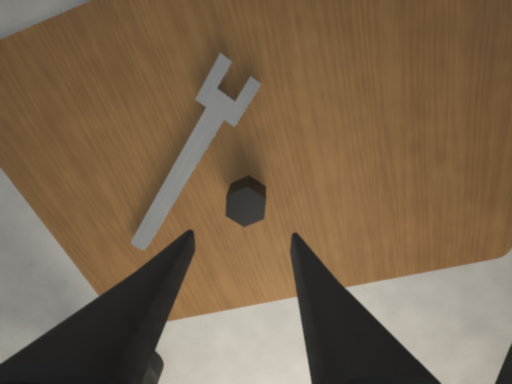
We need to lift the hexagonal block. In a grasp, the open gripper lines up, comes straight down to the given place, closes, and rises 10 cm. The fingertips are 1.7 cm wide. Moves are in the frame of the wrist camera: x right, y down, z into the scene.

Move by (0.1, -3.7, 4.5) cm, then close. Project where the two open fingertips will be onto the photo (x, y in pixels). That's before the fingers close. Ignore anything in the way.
(210, 184) and (283, 185)

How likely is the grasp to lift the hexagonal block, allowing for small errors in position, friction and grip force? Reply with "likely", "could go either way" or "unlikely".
could go either way
